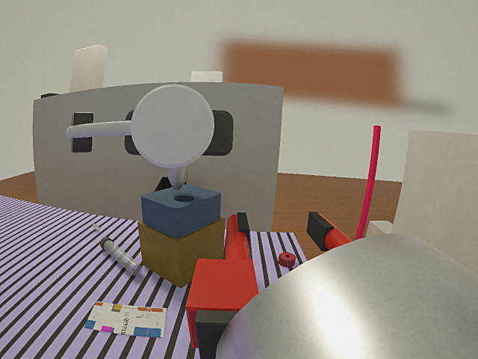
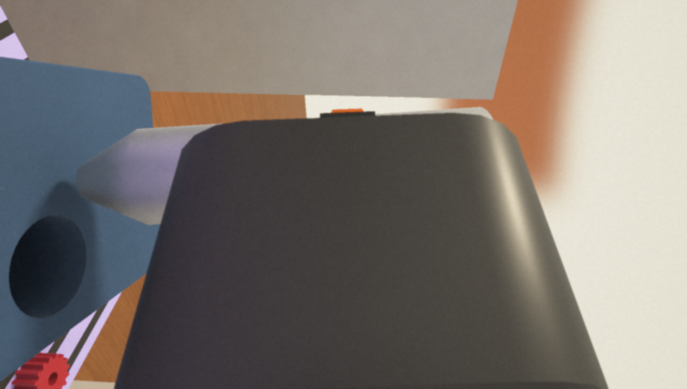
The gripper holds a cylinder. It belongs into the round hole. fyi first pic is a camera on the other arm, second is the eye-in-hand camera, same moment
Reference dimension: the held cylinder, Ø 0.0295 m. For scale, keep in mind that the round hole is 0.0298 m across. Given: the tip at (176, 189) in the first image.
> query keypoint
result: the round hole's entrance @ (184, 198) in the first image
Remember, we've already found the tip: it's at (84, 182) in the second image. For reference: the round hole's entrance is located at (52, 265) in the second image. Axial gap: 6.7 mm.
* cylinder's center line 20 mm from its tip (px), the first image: (177, 176)
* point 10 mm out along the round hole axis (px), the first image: (184, 191)
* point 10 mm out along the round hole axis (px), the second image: (85, 267)
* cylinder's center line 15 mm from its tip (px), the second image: (137, 177)
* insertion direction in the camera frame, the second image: [-1.00, -0.04, 0.05]
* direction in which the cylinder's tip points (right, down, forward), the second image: [-0.99, 0.09, -0.13]
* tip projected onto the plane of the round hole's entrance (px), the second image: (63, 181)
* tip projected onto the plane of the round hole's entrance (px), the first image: (176, 194)
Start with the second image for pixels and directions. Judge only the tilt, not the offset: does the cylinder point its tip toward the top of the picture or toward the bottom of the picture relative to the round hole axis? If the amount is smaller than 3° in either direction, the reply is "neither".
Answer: down
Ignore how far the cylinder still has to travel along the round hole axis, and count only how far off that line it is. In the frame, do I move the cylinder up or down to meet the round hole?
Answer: down
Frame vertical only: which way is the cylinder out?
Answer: Toward the top
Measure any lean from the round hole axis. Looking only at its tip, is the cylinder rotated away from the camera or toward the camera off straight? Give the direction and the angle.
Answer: Toward the camera, 9°
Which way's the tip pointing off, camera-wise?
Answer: Toward the camera.
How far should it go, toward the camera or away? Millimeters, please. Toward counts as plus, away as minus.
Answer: +0.9 mm
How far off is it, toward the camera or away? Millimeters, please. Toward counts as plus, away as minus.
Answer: -0.9 mm
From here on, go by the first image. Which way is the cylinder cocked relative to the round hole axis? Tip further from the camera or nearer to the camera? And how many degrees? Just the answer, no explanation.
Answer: 11° nearer
